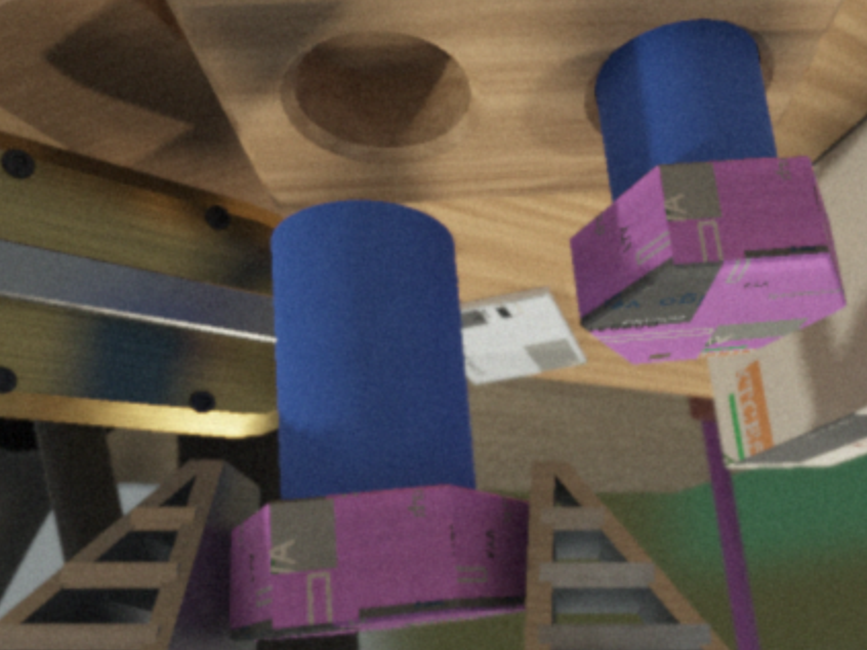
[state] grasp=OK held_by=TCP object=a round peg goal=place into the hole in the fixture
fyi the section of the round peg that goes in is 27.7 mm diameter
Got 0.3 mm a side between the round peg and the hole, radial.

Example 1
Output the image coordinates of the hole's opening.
(385, 105)
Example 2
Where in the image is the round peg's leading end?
(365, 247)
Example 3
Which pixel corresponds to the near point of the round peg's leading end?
(360, 200)
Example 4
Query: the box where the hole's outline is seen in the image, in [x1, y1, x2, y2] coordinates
[294, 41, 471, 157]
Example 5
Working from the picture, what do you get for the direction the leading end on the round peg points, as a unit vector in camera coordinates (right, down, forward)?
[-0.11, -0.97, 0.20]
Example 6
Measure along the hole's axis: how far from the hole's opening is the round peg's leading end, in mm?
24 mm
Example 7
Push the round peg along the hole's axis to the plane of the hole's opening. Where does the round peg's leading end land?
(356, 111)
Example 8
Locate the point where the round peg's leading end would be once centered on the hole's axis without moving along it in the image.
(396, 241)
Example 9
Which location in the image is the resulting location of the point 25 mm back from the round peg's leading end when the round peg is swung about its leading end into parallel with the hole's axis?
(376, 399)
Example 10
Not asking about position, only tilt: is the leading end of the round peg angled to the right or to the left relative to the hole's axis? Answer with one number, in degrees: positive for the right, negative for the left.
0
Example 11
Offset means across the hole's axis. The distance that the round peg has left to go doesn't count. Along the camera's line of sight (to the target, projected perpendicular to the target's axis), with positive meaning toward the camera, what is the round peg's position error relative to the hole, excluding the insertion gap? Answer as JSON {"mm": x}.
{"mm": -2}
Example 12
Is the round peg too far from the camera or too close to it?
Too far from the camera, by 2 mm.
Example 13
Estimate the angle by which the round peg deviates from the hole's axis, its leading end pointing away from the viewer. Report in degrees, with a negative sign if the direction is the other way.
-1
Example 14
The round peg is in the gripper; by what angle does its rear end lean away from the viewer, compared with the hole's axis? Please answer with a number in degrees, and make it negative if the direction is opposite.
1
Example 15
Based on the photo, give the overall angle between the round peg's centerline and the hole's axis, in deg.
1
